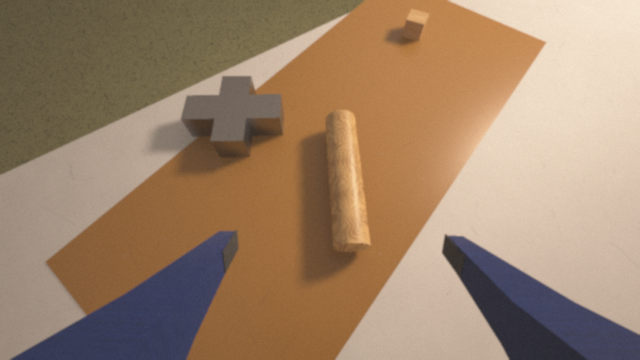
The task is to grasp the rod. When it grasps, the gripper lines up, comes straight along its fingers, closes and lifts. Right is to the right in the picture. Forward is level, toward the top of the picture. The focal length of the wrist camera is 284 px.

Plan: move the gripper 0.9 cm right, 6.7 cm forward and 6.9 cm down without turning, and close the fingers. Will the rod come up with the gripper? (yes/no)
no

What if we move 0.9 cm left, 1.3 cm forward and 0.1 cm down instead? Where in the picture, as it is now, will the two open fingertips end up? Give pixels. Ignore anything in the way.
(225, 215) and (421, 219)

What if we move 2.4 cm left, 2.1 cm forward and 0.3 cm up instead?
(197, 199) and (392, 203)

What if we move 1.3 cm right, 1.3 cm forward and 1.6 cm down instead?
(270, 225) and (450, 228)
